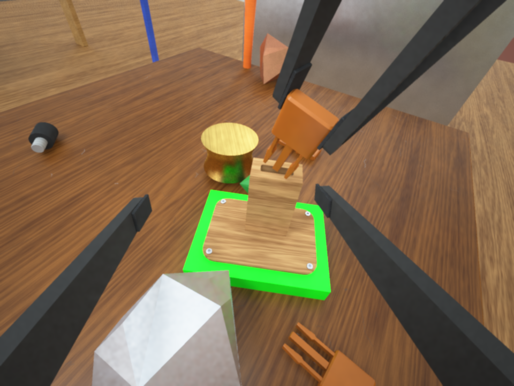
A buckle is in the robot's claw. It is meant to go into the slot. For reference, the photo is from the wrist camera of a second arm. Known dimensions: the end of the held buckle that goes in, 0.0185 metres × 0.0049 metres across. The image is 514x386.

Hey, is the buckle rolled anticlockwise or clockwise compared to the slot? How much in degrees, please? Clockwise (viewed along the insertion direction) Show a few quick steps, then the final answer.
Across its tip, its midline runs from (265, 158) to (288, 176)
Matched to the slot, that would run from (262, 163) to (290, 171)
So it's rolled about 26° clockwise
Answer: clockwise, 26°
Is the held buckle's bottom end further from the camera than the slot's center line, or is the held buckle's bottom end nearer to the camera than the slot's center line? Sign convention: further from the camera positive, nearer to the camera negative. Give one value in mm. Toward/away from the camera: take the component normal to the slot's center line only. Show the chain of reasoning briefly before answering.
Tip at (276, 167), slot at (277, 169)
Gap along the axis ≈ 5.6 mm
Pushed straight in, it lands at (275, 174)
Its miss has a component of 5.2 px nearer to the camera
Scale that way ≈ 1.11 px/mm
Offset = 5.2 / 1.11 = 4.7 mm
Answer: -4.7
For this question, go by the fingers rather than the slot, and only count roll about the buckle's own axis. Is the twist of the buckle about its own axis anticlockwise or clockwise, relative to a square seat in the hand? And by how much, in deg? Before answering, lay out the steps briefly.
Across its tip, its midline runs from (265, 158) to (288, 176)
Square in the fingers, that would run from (267, 157) to (286, 178)
So it's rolled about 12° anticlockwise
Answer: anticlockwise, 12°
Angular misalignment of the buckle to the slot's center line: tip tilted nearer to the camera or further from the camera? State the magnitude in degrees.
further, 18°
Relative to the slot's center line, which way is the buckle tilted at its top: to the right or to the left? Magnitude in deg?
right, 12°
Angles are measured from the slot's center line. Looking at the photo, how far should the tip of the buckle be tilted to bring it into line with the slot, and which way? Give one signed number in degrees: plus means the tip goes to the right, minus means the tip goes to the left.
12°
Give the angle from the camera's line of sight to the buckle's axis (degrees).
34°
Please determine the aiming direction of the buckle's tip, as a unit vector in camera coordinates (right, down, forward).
[-0.23, 0.38, 0.90]
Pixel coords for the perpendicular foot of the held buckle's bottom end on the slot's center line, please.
(278, 162)
